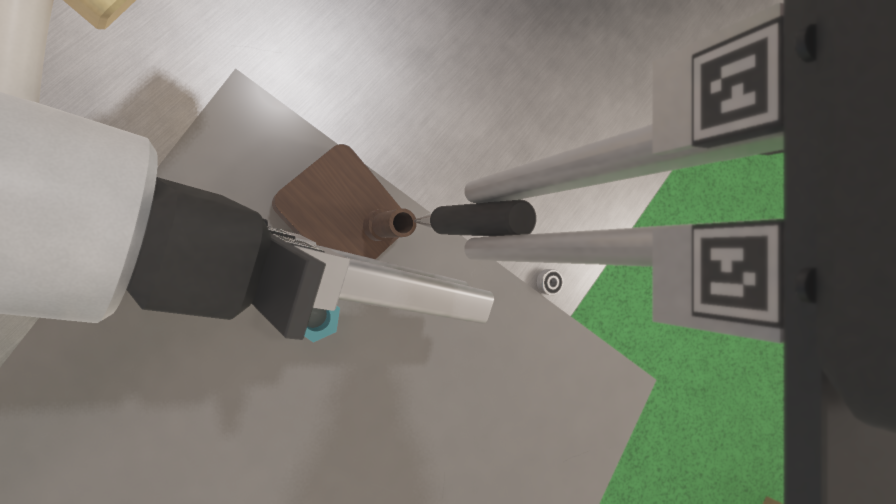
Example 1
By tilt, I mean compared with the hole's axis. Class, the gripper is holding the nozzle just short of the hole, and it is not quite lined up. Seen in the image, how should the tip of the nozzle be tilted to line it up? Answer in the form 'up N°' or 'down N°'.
down 2.1°
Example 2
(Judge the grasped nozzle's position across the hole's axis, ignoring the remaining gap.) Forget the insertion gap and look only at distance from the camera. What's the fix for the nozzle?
Move it toward the camera.
